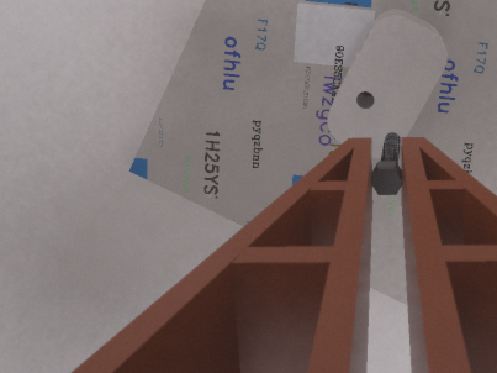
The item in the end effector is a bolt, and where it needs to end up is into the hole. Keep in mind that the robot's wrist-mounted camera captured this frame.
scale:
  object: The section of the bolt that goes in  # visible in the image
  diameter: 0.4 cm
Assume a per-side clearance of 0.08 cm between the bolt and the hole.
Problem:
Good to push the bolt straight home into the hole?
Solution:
No. Tilt the bolt's tail end 2 degrees to the right, pivoting on its tip. Shift the bolt 0.0086 m to the left and 0.0011 m further from the camera. Then push it straight in.
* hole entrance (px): (365, 100)
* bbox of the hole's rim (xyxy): [356, 91, 374, 108]
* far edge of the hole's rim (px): (364, 108)
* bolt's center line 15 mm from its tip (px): (389, 163)
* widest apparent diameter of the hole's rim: 18 px
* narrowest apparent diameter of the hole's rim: 17 px
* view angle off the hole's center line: 16 degrees
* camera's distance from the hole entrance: 17.0 cm
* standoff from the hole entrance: 0.0355 m
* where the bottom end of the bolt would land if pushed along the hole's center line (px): (393, 99)
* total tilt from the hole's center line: 2 degrees
